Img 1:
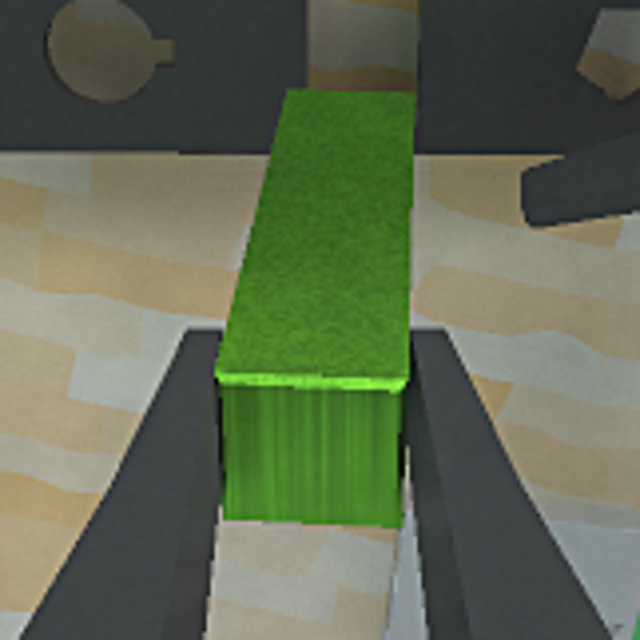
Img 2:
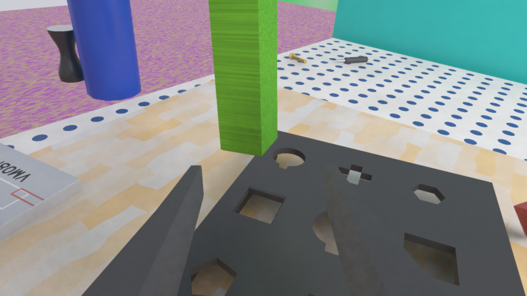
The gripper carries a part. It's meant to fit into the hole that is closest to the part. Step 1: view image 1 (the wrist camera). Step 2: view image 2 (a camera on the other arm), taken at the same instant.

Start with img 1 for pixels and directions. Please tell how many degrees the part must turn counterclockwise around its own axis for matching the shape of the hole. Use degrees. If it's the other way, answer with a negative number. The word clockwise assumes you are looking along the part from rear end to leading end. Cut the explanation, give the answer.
0
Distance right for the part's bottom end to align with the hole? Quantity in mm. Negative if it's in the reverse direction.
3.6
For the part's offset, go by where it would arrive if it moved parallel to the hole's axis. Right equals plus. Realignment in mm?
3.6 mm
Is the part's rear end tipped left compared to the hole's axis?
Yes
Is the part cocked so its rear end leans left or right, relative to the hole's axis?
Left
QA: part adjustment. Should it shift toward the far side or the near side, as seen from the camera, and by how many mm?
Near side, 8.6 mm
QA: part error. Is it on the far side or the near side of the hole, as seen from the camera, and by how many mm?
Far side, 8.6 mm
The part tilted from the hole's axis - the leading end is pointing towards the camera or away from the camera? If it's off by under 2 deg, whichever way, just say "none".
Towards
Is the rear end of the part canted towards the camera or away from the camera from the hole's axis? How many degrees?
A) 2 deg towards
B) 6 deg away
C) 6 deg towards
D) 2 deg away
B
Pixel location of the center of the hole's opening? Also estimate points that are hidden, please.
(363, 54)
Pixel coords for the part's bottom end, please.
(350, 147)
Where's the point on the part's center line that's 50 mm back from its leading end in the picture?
(333, 282)
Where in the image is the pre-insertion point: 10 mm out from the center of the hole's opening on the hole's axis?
(364, 66)
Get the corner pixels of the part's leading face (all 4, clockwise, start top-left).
(292, 92), (409, 95), (406, 200), (294, 196)
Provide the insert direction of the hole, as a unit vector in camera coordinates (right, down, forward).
[0.01, -0.40, 0.92]
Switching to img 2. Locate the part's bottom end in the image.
(250, 144)
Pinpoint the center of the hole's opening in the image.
(259, 203)
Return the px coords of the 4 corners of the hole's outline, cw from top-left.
(248, 186), (284, 197), (270, 222), (231, 210)
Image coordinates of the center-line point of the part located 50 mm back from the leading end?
(246, 52)
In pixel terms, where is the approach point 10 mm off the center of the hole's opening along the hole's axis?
(260, 190)
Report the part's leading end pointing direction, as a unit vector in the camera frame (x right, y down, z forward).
[0.02, 0.90, 0.44]
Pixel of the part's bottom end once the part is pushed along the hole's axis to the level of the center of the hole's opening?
(247, 196)
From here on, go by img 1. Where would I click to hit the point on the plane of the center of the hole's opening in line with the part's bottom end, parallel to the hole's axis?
(348, 94)
